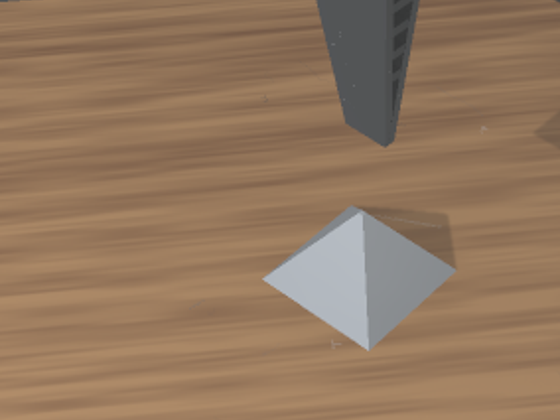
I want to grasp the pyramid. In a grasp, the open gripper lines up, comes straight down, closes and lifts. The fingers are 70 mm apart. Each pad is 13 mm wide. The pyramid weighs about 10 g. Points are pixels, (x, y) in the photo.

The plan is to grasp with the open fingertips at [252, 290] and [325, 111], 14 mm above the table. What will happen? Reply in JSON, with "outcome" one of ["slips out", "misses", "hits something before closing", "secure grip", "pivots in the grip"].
{"outcome": "misses"}
